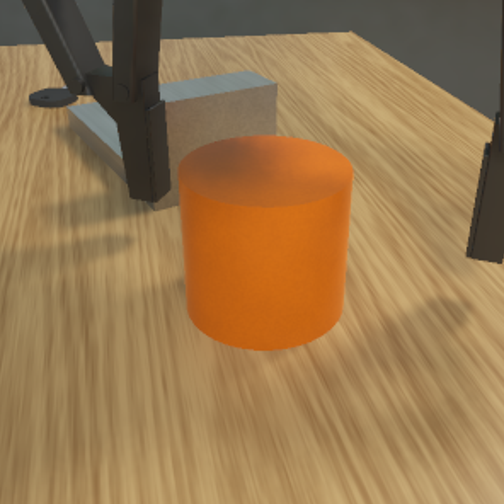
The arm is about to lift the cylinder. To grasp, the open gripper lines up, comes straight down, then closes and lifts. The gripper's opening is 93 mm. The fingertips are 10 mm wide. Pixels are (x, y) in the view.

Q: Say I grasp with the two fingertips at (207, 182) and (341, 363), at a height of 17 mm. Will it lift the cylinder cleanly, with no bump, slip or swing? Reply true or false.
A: true
